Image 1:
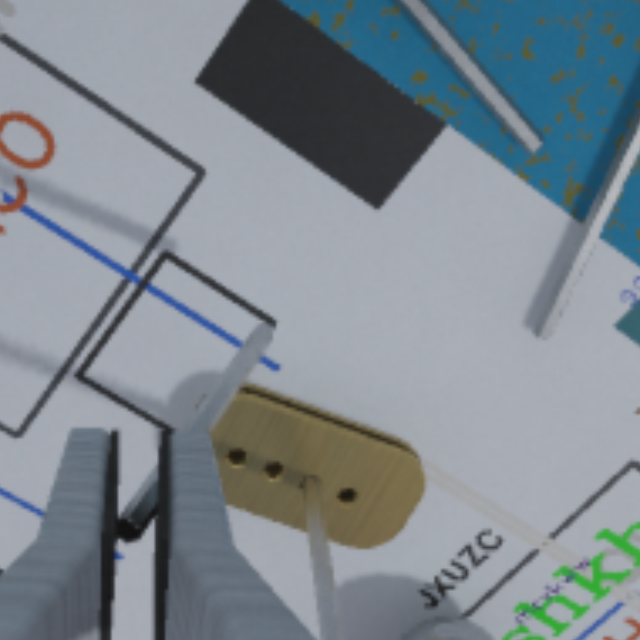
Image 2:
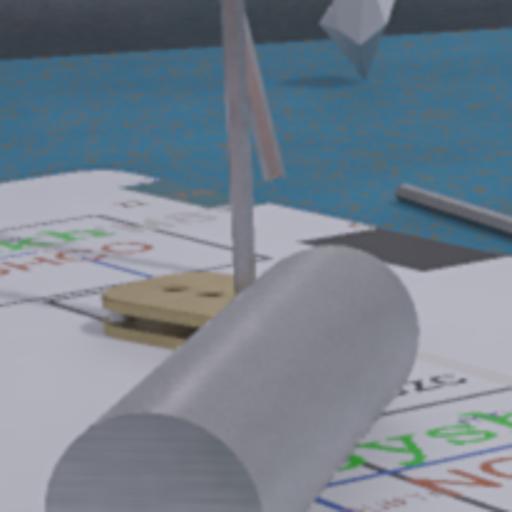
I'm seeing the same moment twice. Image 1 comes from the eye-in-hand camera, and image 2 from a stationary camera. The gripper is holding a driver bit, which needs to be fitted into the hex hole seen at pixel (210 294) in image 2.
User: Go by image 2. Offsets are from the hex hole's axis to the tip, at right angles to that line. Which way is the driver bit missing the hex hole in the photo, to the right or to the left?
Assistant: It's missing it to the right.
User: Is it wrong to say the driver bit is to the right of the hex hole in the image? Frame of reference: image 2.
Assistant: No
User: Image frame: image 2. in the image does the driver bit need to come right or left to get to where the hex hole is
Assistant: left
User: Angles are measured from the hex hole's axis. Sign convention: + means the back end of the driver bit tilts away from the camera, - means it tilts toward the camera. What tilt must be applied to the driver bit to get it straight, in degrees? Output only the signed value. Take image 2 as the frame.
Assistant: -12
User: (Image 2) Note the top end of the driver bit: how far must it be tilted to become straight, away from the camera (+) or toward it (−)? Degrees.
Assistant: -12°
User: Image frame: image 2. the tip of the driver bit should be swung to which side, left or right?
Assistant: left
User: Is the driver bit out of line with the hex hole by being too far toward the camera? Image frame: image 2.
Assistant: No
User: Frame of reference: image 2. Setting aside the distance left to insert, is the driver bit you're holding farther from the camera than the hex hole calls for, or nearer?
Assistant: Farther
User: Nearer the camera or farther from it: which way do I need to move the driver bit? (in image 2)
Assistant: Nearer the camera.
